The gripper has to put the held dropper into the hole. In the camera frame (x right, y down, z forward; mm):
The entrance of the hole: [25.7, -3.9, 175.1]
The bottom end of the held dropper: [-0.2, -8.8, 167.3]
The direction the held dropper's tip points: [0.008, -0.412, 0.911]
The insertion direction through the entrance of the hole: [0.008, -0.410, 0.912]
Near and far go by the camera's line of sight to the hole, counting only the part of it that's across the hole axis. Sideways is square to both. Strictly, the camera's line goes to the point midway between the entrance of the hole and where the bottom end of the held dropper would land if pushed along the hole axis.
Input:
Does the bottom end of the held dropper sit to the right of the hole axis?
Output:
no

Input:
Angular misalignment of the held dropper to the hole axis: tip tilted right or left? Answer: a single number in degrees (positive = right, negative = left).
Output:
0

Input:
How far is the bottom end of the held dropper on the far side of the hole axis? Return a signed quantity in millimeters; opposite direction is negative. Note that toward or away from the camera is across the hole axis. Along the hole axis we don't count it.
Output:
-12.1
